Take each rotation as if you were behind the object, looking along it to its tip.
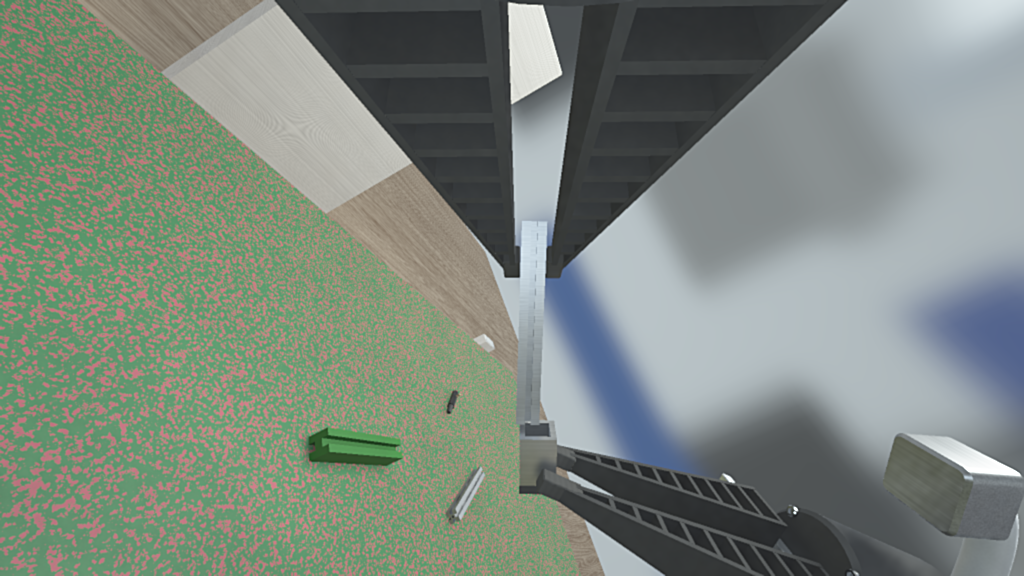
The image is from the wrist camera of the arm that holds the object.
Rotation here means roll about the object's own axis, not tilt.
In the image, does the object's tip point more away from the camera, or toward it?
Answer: away
